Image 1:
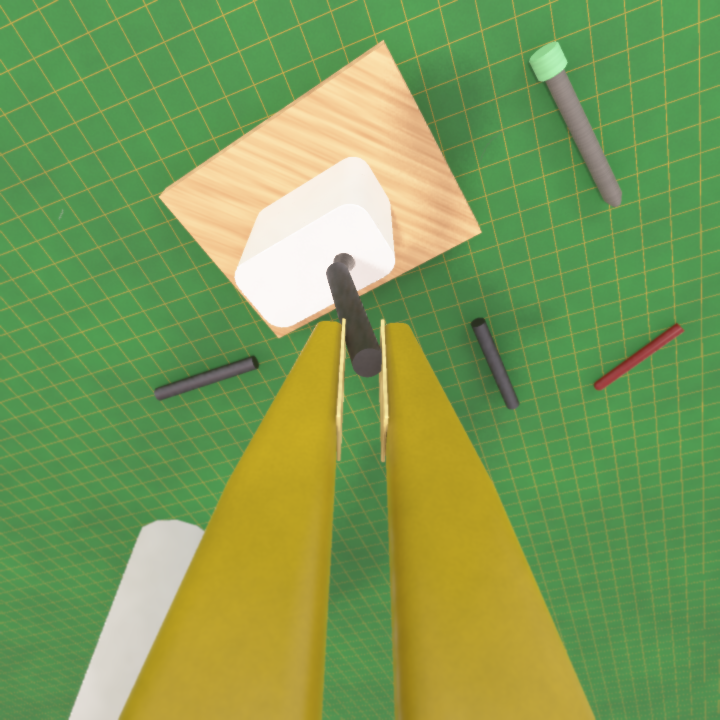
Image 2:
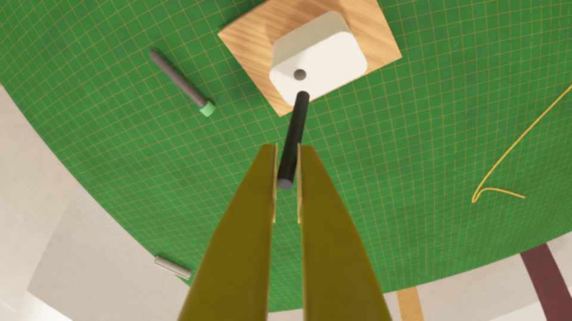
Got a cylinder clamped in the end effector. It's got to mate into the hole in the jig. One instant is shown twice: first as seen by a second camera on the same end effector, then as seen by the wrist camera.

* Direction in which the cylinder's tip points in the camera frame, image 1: [-0.15, -0.46, 0.88]
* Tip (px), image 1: (337, 273)
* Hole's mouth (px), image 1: (343, 263)
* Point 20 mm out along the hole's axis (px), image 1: (341, 292)
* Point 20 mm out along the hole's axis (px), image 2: (301, 90)
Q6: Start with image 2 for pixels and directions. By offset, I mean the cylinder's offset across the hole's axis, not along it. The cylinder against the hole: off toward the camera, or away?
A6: away
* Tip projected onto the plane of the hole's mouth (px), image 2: (302, 82)
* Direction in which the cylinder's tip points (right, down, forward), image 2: [0.17, -0.75, 0.64]
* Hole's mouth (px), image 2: (300, 74)
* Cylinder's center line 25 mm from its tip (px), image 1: (347, 302)
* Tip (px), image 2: (303, 95)
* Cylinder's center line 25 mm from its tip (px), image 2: (296, 126)
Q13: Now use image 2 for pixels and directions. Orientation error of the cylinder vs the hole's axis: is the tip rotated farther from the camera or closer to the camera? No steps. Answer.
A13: Closer
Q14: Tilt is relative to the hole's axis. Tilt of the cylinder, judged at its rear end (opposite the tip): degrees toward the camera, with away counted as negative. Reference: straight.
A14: -8°
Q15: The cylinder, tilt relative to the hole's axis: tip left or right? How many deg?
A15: 10° right
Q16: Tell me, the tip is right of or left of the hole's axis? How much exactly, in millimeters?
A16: 1 mm right
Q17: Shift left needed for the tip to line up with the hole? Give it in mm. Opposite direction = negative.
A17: 1
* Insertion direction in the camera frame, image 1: [0.01, -0.59, 0.80]
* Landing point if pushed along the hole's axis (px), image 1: (339, 250)
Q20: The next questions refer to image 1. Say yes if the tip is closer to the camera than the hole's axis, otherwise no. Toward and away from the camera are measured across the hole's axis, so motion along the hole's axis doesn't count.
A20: Yes
